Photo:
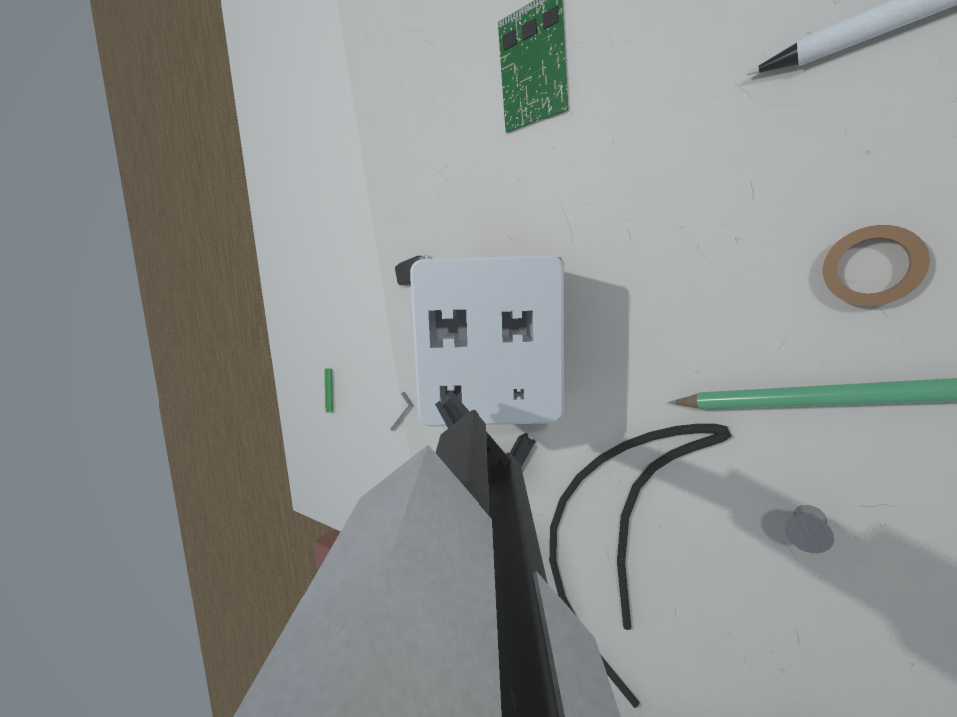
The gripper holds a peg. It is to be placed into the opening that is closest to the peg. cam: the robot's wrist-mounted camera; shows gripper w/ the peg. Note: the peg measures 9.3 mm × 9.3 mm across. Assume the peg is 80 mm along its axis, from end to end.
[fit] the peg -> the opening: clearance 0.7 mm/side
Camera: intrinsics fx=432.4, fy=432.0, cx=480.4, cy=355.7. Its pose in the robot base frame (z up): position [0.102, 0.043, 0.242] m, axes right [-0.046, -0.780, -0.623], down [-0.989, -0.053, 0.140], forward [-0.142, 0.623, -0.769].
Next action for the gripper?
Tilt the peg's back end 11.7° to the left and 4.5° toward the bottom of the picture, pivoting on its leading end. Turn it 37.2° clockwise, as seen from its back end. Shift the peg 1 mm to the left and 1 mm toward the bottom of the picture. Then guide it straight in.
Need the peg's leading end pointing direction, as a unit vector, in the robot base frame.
[-0.06, 0.77, -0.63]
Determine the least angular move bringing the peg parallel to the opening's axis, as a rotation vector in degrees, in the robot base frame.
[-12, -3, -3]
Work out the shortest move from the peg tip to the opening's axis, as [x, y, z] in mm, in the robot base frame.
[-1.1, 0.7, 0.5]
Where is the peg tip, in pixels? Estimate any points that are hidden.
(449, 405)
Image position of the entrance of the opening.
(450, 396)
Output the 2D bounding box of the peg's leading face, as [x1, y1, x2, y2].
[437, 392, 461, 417]
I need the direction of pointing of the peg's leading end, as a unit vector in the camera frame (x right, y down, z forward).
[-0.20, -0.07, 0.98]
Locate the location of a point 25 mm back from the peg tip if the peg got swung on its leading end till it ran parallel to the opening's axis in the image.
(444, 422)
